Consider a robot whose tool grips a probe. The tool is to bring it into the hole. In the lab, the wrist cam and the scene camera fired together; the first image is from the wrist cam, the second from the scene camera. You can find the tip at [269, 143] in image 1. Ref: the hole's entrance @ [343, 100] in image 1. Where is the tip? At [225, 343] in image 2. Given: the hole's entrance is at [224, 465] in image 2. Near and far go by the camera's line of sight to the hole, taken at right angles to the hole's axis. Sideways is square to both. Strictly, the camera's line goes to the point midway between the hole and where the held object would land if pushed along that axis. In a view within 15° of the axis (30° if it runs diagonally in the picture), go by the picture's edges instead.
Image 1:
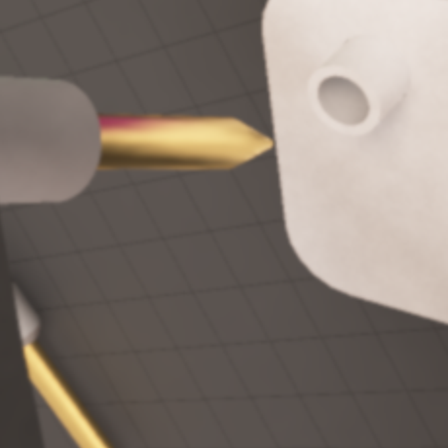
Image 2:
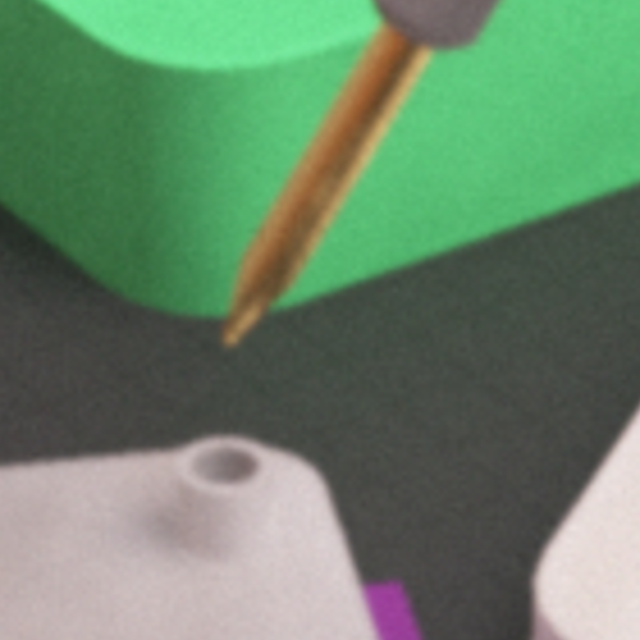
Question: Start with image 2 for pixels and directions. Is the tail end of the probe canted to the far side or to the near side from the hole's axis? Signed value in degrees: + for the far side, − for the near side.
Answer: 11
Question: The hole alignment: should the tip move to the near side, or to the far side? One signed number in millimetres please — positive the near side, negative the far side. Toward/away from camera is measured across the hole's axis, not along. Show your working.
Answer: Image 2: tip at [225, 343], hole at [224, 465]
Image 1: tip at [269, 143], hole at [343, 100]
Let g be the gap along the axis, d the offset away from image 2's camera, and s the offset to the right in image 2
s ≈ 0.1 mm
In image 2 it looks 11.8 mm out along the axis: 0.83 g + 0.56 d = 11.8
In image 1 it looks -2.6 mm across the axis (right is positive): -0.86 d - 0.51 s = -2.6
Solving: g = 12.2 mm, d = 3.0 mm
So: 3.0
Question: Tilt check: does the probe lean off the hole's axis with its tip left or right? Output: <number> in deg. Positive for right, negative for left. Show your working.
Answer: Tip at [225, 343]
30 mm back along its center line: [379, 82]
If it were straight, that would be at [225, 66]
The difference has a component of 156.1 px right
At about 10.77 px/mm, that's 156.1 / 10.77 = 14.5 mm
Its tail end leans asin(14.5 / 30) = 29° that way, so its tip points left
So: -29
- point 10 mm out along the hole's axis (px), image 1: [301, 142]
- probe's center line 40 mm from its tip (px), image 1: [39, 140]
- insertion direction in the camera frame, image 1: [0.63, -0.46, 0.62]
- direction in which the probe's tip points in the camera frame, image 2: [-0.50, 0.82, 0.28]
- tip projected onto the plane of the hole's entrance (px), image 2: [225, 449]
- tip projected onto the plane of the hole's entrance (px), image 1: [321, 92]
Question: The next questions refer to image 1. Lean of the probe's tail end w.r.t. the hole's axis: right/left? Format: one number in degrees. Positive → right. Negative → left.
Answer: -23
